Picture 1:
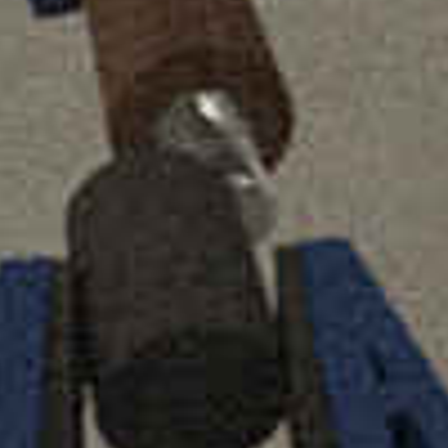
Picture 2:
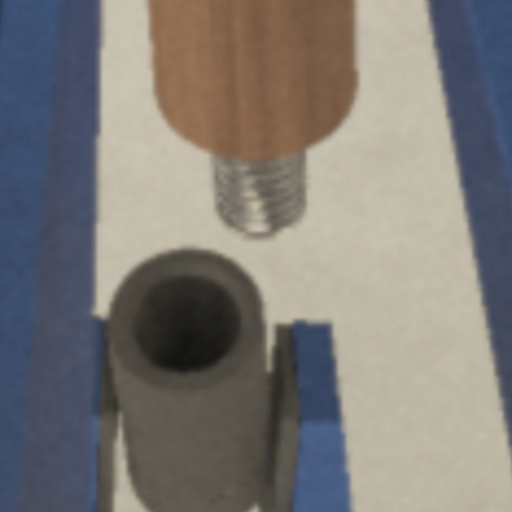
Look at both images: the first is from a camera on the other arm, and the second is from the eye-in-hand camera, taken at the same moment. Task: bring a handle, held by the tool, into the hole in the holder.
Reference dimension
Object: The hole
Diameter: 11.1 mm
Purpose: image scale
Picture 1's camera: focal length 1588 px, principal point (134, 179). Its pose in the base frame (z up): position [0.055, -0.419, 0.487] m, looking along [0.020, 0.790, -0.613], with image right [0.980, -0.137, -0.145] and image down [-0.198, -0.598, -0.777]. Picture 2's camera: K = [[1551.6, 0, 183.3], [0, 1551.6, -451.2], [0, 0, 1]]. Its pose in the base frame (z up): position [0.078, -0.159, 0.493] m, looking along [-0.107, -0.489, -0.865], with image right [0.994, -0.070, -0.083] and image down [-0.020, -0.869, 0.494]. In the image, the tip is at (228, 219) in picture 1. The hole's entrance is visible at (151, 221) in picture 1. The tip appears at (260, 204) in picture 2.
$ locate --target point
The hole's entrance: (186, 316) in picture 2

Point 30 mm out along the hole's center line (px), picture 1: (111, 52)
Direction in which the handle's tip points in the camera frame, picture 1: [0.12, 0.55, -0.83]
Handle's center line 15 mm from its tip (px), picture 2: (256, 96)
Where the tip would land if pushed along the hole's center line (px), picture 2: (264, 253)
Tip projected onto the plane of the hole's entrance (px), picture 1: (242, 268)

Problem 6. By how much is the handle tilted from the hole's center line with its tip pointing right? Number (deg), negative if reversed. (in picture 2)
-1

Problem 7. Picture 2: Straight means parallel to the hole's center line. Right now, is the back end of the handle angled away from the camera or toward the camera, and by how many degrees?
Away from the camera, 3 degrees

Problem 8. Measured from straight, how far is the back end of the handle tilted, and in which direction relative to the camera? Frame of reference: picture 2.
3°, away from the camera

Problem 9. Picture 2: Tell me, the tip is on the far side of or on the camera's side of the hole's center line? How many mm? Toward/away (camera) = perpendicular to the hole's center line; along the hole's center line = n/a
7 mm to the far side

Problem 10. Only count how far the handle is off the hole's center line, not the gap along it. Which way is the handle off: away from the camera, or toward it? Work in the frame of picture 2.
away
